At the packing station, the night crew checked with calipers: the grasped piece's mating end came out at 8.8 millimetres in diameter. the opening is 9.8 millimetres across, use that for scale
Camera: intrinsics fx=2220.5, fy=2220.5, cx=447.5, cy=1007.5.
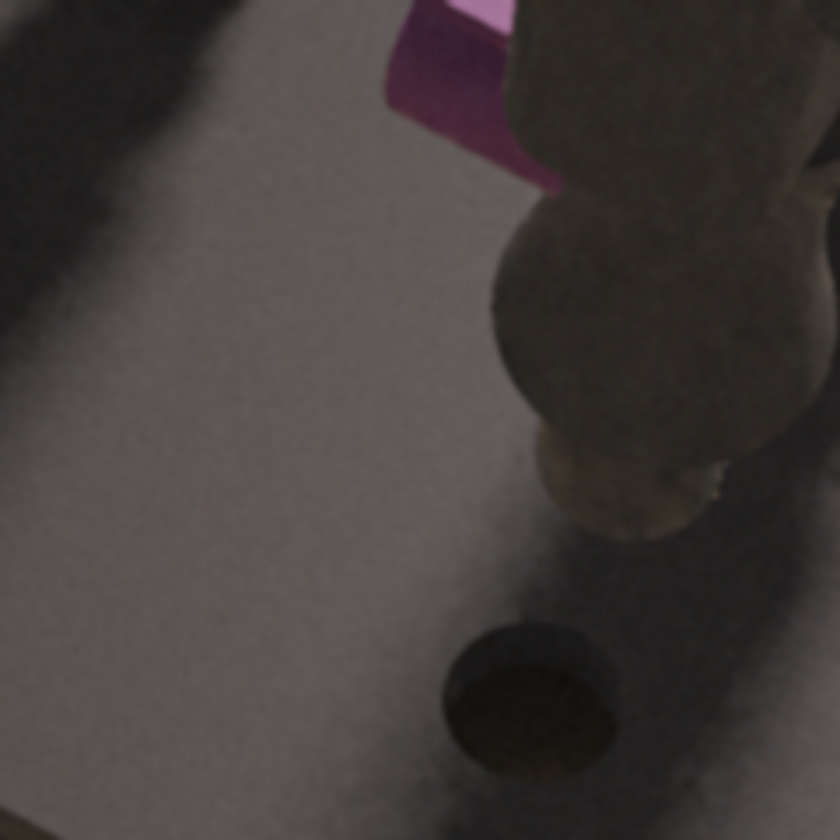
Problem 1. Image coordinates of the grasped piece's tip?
(628, 457)

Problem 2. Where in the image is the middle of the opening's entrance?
(533, 700)

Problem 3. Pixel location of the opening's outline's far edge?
(543, 622)

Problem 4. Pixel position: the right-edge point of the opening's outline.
(625, 710)

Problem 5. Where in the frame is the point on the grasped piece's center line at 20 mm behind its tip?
(691, 197)

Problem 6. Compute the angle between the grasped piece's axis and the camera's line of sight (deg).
29

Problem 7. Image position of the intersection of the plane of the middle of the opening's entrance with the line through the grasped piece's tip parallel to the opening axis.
(600, 653)

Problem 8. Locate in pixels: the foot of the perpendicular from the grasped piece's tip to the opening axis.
(551, 509)

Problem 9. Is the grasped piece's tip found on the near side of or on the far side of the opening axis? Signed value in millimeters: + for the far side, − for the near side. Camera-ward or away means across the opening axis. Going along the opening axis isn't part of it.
3.3

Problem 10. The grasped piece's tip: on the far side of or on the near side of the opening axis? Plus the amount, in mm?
3.3 mm to the far side

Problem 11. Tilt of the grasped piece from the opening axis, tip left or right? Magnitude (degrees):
3 degrees left

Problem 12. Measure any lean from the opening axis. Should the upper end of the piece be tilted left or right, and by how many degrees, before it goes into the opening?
Left, 3 degrees

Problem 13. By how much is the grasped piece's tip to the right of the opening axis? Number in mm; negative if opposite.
3.3

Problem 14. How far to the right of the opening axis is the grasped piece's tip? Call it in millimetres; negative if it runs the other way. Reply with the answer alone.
3.3

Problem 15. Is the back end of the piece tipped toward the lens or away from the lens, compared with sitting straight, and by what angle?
Toward the lens, 8°
